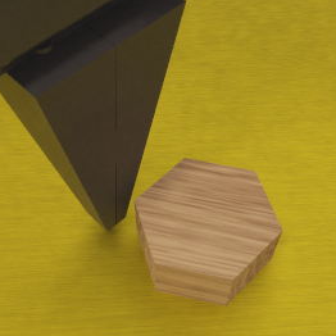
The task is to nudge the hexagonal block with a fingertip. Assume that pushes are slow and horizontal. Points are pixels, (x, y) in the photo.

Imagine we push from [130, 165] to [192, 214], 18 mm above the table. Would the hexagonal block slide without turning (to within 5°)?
Yes
